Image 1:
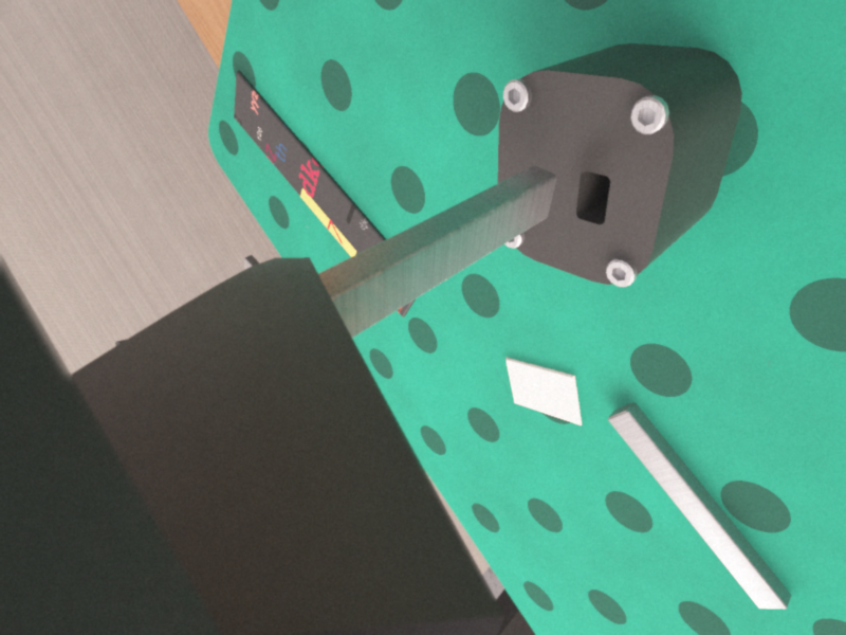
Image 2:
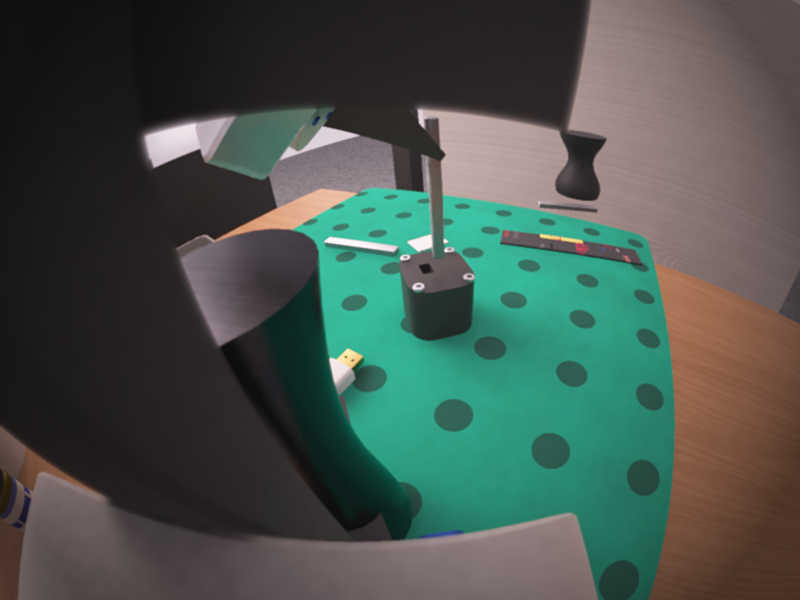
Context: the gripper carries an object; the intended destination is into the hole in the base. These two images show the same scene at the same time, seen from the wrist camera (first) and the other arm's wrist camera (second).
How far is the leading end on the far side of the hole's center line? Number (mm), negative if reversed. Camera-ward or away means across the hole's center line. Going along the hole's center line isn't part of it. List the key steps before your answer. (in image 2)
Image 2: leading end at (438, 255), hole at (426, 268)
Image 1: leading end at (541, 191), hole at (592, 198)
Let g be the gap along the axis, d the offset away from image 2's camera, and s the offset to the right in image 2
s ≈ 7.5 mm
In image 2 it looks 7.6 mm out along the axis: 0.85 g + 0.53 d - 0.01 s = 7.6
In image 1 it looks -7.0 mm across the axis (down is positive): 0.52 d - 0.85 s = -7.0
Solving: g = 9.8 mm, d = -1.2 mm
Answer: -1.2

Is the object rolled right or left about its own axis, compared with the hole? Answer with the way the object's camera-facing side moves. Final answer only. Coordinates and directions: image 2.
left

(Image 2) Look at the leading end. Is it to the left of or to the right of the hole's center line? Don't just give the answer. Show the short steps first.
Leading end at (438, 255), hole at (426, 268)
Gap along the axis ≈ 9.8 mm
Pushed straight in, it lands at (438, 269)
Its miss has a component of 12.4 px right
Scale that way ≈ 1.66 px/mm
Offset = 12.4 / 1.66 = 7.5 mm
Answer: right

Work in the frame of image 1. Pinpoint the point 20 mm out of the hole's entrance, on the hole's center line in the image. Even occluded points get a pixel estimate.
(540, 231)

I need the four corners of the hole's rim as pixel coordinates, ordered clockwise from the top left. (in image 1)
(580, 169), (611, 176), (604, 226), (575, 217)

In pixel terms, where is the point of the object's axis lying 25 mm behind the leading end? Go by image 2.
(436, 215)

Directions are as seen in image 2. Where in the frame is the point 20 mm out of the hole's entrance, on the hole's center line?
(424, 239)

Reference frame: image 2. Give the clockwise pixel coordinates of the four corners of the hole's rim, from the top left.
(418, 265), (429, 263), (434, 272), (422, 274)

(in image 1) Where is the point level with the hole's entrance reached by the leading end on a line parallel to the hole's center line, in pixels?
(566, 177)

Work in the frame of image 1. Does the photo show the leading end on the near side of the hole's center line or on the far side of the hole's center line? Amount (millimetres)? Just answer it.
3.2 mm to the far side
